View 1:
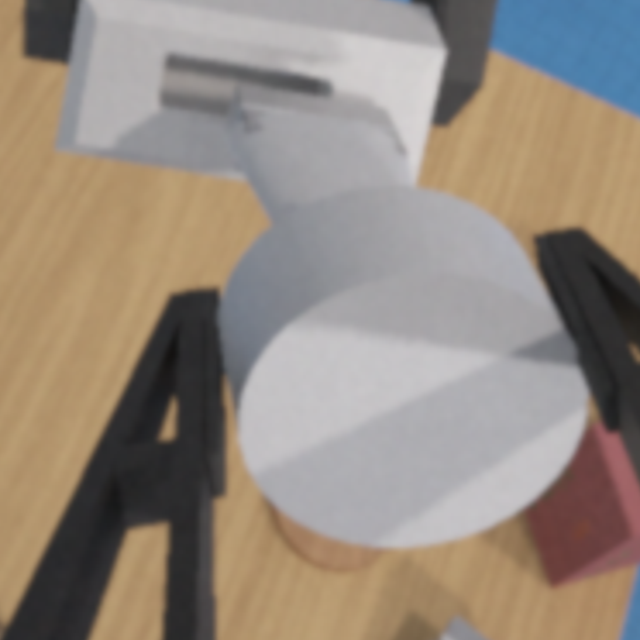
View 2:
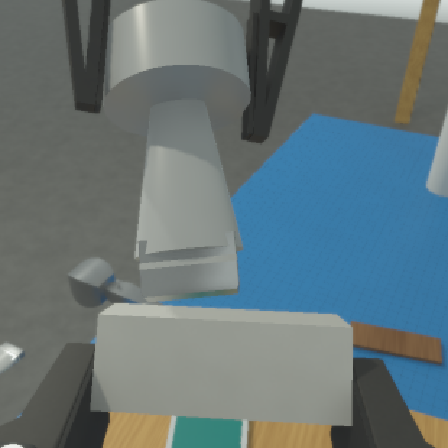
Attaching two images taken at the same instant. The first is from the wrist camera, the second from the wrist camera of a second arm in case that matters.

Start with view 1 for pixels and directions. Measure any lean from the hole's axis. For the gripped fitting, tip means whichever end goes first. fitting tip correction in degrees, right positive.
6

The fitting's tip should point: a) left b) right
b

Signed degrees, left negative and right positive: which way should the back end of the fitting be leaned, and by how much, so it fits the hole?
-6°

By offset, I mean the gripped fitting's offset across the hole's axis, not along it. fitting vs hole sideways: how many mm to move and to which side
8 mm, left

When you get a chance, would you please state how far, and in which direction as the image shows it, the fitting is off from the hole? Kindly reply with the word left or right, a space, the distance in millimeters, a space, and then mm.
right 8 mm

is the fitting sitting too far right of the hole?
yes

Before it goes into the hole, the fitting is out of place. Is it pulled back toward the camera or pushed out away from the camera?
Pushed out

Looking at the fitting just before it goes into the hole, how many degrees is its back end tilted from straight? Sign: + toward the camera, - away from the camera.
-6°

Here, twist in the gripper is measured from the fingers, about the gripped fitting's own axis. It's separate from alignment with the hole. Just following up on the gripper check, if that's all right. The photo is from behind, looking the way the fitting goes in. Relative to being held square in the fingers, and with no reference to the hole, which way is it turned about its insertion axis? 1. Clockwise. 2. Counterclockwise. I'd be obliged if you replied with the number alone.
1

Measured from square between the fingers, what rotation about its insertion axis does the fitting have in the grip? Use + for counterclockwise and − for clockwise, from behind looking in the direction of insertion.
-23°

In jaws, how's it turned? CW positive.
+23°

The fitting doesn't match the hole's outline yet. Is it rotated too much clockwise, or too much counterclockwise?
It's rotated too much clockwise.

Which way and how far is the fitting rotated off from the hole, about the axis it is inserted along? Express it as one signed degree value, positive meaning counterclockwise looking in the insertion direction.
-3°

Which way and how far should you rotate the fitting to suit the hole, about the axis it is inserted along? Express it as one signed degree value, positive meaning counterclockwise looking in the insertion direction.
+3°
